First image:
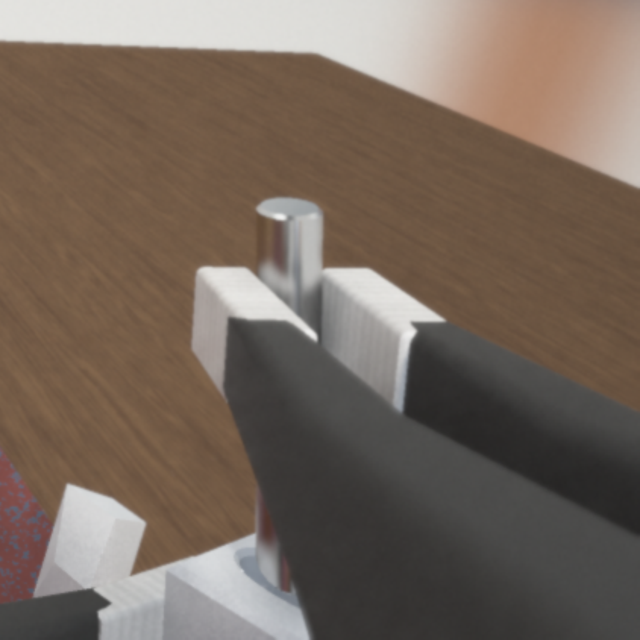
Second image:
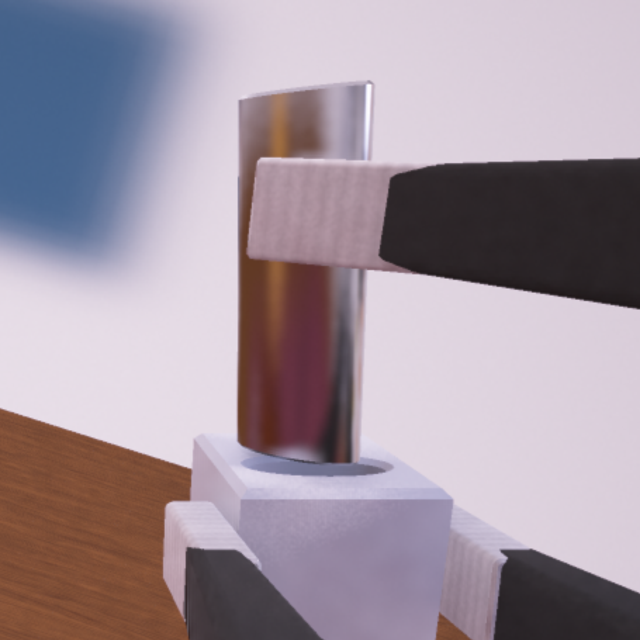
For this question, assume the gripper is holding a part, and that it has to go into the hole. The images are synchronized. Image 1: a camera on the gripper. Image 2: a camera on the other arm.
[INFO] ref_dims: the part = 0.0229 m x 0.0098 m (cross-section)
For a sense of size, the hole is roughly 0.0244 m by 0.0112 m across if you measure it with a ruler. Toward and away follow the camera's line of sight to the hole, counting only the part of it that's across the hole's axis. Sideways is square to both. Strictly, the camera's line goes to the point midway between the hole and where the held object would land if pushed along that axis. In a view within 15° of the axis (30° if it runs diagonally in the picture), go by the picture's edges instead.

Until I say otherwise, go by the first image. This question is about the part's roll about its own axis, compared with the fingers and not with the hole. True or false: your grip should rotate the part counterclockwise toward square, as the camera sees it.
True
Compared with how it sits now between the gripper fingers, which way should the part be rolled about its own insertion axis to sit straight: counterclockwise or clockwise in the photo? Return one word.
counterclockwise
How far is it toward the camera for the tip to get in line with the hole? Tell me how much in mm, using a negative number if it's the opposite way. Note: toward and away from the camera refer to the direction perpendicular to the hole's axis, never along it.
2.4
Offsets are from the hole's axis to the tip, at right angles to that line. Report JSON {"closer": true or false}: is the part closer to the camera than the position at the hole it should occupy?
{"closer": false}
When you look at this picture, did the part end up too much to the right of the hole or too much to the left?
left
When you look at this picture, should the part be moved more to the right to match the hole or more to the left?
right
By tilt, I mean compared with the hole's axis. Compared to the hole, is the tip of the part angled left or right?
Right.
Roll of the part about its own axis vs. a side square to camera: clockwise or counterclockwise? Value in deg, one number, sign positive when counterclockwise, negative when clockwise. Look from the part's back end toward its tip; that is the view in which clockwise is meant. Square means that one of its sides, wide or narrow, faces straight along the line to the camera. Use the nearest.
5
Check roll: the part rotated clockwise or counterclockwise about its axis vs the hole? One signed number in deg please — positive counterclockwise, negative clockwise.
-48
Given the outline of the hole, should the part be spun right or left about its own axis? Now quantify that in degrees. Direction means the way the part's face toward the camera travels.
right, 48 degrees
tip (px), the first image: [286, 562]
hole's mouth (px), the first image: [304, 585]
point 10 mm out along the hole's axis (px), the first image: [308, 528]
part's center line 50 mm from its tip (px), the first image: [288, 266]
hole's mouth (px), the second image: [316, 464]
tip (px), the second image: [295, 452]
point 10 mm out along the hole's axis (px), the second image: [321, 409]
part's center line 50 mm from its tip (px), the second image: [301, 154]
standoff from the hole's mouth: 2.1 mm
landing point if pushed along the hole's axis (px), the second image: [294, 464]
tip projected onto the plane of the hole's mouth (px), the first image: [285, 573]
